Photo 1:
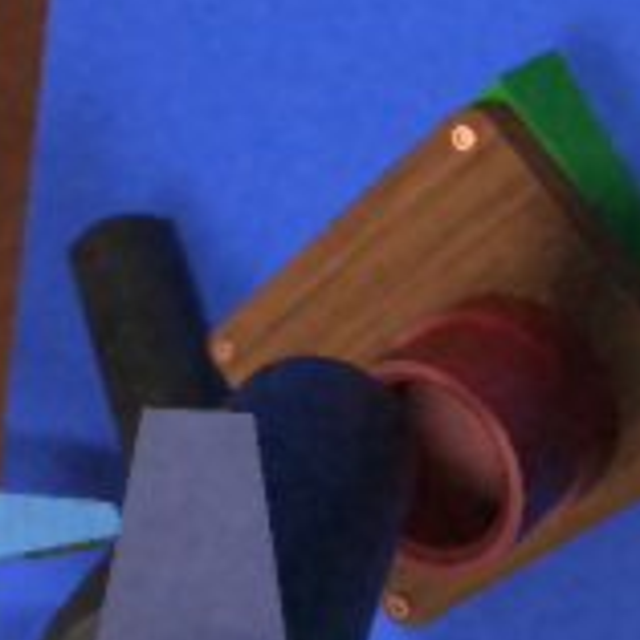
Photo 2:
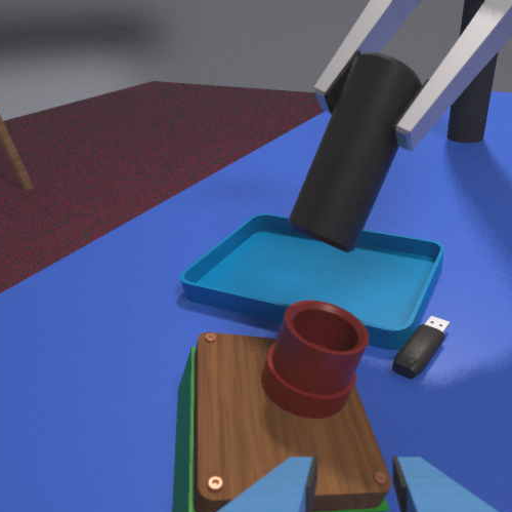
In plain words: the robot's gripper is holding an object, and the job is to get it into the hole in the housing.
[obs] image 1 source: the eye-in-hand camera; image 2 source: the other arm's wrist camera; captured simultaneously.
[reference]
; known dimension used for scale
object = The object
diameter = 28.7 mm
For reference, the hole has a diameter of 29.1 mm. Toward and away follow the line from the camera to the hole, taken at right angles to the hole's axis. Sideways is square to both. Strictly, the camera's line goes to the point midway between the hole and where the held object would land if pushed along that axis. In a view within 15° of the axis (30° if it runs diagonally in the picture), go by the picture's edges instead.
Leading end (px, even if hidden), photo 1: (318, 448)
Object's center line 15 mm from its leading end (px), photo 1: (296, 490)
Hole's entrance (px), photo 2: (327, 325)
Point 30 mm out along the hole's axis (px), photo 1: (314, 546)

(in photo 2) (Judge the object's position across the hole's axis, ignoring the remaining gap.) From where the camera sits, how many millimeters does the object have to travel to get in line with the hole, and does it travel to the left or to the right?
14.9 mm, to the right

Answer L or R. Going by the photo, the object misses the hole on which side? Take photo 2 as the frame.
L
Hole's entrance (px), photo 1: (417, 469)

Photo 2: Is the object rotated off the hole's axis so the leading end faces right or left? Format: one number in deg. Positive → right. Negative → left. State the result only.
-4

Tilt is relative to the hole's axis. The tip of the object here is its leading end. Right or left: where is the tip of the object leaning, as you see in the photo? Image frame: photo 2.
left

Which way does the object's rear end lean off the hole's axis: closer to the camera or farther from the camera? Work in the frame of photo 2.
Farther
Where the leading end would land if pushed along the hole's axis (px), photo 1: (429, 377)
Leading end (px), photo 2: (319, 240)
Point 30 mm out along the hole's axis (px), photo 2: (350, 264)
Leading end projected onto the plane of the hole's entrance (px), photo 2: (298, 304)
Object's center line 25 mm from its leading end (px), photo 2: (344, 181)

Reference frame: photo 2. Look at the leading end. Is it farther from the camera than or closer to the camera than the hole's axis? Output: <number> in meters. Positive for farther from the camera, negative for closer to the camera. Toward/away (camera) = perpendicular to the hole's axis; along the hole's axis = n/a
0.0079

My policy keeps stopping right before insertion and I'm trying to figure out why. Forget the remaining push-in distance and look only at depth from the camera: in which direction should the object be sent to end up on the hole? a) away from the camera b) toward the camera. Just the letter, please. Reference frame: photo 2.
b
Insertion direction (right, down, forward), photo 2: [-0.32, 0.81, 0.49]
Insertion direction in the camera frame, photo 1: [0.62, -0.18, 0.77]
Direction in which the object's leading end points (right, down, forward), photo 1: [0.27, -0.13, 0.95]

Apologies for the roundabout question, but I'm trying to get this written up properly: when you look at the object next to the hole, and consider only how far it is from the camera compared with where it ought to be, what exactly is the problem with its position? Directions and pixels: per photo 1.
It's too close to the camera

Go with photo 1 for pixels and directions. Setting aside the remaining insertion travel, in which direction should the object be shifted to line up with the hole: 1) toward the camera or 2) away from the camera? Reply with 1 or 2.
2

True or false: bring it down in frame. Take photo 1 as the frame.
True

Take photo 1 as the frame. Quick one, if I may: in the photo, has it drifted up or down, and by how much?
Up, 10.8 mm
